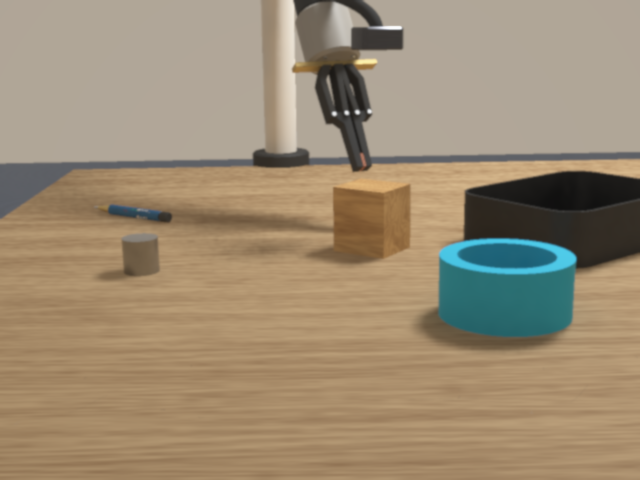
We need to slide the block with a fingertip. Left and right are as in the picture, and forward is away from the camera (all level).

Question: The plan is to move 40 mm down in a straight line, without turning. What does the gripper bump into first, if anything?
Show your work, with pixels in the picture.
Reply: Path of the gripper's tip: (362, 168) to (362, 204)
Height above the table: 65 mm to 25 mm
Nothing is in the way.
Answer: Nothing
